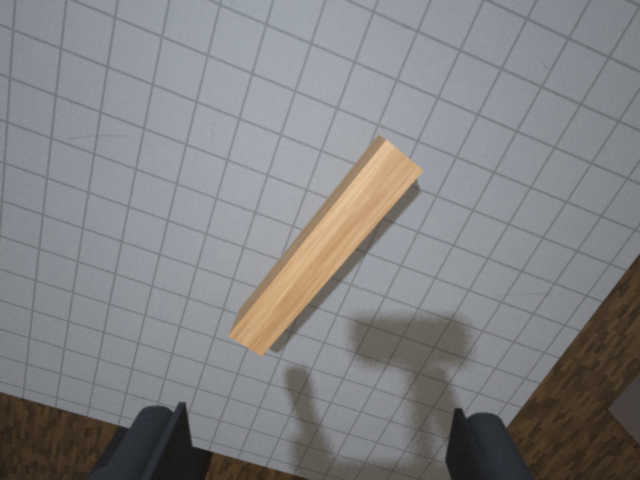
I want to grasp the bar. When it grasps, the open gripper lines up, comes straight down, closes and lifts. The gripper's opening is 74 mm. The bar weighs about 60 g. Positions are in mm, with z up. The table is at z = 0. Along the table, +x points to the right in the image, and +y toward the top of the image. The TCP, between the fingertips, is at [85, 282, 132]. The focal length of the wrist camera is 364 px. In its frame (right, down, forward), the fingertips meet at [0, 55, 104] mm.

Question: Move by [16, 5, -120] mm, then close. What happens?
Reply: A finger hits the bar on the way in.

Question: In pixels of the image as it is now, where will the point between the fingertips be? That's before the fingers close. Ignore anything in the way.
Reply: [350, 251]

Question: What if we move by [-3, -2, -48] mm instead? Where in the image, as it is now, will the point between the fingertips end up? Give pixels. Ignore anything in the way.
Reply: [313, 336]

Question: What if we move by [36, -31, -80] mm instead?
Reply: [390, 346]

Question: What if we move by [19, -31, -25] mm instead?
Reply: [371, 437]

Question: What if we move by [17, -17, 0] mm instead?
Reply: [375, 474]

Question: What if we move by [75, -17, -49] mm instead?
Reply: [497, 365]

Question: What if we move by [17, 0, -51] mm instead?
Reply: [362, 327]
